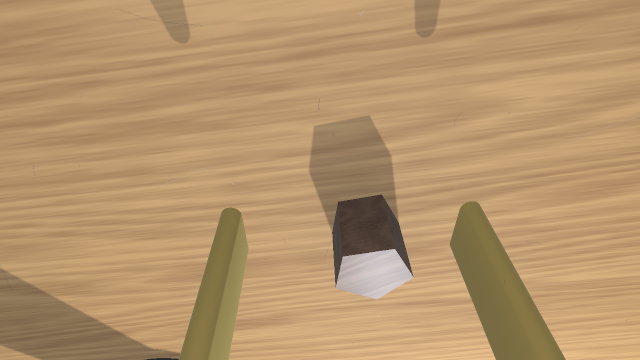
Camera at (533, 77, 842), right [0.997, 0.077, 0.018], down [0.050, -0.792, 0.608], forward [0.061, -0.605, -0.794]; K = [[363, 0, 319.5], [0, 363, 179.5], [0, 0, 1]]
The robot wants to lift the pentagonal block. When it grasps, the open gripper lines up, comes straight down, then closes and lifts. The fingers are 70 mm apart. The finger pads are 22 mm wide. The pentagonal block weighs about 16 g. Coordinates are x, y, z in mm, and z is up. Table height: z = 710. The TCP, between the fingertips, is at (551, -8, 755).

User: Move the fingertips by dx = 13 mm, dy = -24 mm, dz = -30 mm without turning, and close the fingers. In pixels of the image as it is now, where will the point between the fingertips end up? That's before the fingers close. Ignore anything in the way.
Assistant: (366, 219)

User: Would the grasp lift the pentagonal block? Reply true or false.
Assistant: true
